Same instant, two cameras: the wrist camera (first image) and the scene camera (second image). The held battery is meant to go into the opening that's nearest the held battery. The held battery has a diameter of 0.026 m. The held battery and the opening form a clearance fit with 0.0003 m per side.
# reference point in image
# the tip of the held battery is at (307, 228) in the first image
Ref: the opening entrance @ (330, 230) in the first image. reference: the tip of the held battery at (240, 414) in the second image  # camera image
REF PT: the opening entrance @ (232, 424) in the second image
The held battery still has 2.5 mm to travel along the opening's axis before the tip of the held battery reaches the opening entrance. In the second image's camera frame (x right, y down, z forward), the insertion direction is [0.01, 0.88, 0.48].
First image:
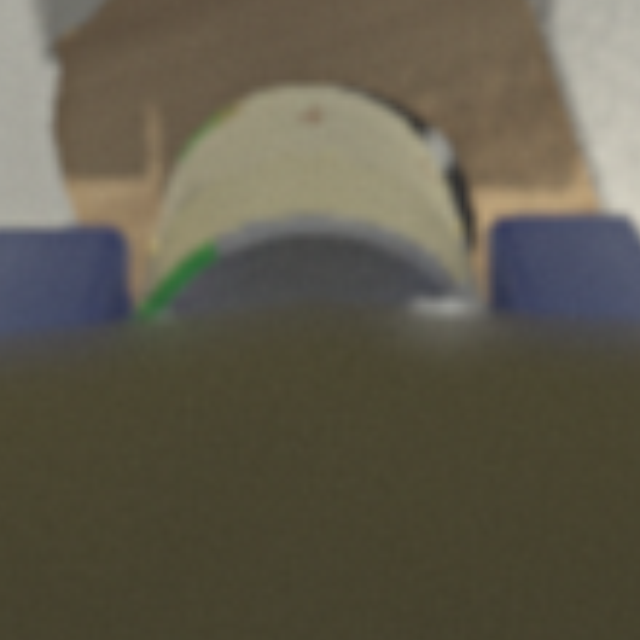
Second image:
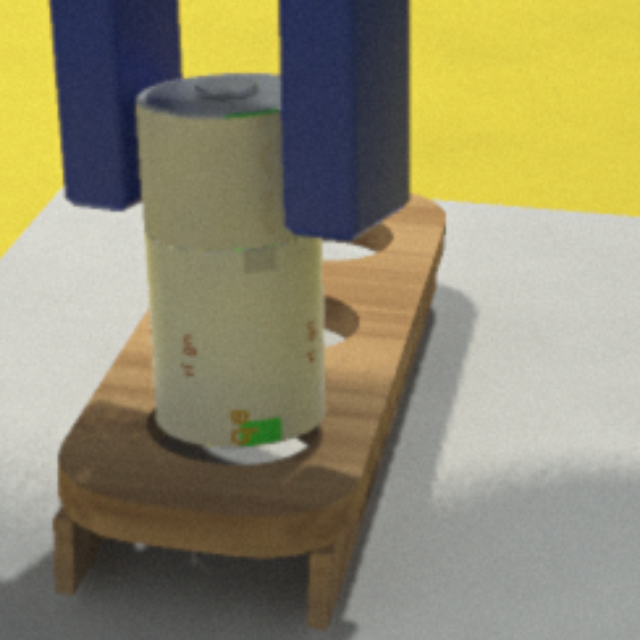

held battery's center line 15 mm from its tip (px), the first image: (308, 270)
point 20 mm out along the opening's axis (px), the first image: (314, 283)
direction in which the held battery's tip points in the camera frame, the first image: [0.00, -0.23, 0.97]
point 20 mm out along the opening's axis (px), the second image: (234, 305)
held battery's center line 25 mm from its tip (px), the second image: (234, 259)
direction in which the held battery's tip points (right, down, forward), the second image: [0.07, 0.91, 0.42]
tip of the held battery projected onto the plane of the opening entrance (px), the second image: (240, 429)
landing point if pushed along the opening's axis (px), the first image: (309, 222)
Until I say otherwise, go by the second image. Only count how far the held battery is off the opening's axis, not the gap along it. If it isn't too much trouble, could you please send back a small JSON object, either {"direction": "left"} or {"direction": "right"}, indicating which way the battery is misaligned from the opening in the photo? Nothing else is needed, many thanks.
{"direction": "right"}
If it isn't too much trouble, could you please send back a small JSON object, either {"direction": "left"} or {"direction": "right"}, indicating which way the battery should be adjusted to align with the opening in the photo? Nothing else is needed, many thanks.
{"direction": "left"}
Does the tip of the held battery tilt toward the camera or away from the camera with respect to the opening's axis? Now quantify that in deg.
toward, 4 deg
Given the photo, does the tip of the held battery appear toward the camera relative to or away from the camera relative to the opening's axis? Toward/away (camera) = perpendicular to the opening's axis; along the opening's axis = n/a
toward
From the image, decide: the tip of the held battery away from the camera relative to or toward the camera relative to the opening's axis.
toward
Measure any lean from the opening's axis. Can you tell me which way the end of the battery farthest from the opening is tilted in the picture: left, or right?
Left
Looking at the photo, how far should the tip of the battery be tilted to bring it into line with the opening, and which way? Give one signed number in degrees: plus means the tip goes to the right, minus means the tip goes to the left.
-4°
